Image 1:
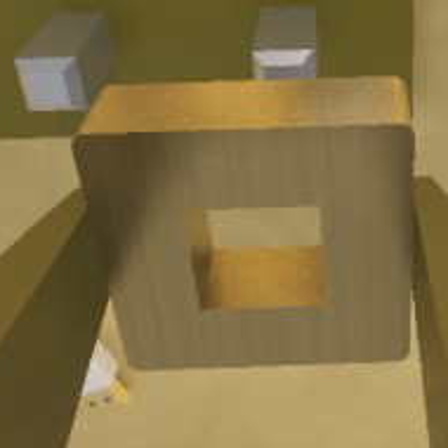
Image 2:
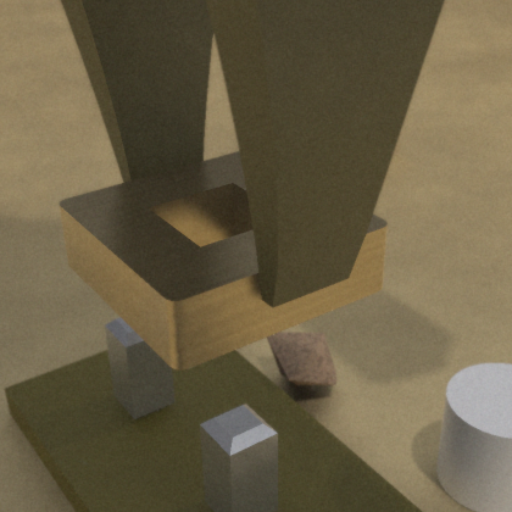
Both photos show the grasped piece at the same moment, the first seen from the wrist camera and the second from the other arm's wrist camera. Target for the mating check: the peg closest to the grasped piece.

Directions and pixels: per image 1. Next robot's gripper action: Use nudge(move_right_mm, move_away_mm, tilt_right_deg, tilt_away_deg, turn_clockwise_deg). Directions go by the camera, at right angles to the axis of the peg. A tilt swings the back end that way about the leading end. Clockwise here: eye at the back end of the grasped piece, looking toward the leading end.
nudge(0.5, -2.0, 0, 0, 0)
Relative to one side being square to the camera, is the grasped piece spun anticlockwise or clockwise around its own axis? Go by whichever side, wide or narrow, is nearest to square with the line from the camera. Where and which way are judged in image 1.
anticlockwise
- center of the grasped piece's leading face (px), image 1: x=265, y=202
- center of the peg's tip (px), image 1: x=283, y=82
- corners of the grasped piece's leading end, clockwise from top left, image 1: x=97, y=84, x=406, y=74, x=403, y=299, x=148, y=308
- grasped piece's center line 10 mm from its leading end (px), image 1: x=258, y=249
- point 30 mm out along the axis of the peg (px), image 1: x=271, y=181
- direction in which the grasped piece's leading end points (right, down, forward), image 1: [-0.02, -0.49, 0.87]
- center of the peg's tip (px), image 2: x=238, y=420
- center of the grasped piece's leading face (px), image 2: x=220, y=275
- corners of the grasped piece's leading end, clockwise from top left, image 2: x=64, y=263, x=252, y=204, x=387, y=289, x=177, y=375
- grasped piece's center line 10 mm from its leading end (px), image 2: x=218, y=223
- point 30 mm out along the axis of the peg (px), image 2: x=232, y=287
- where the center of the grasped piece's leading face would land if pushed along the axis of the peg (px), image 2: x=227, y=422
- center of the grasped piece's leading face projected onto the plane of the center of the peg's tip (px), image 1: x=280, y=91
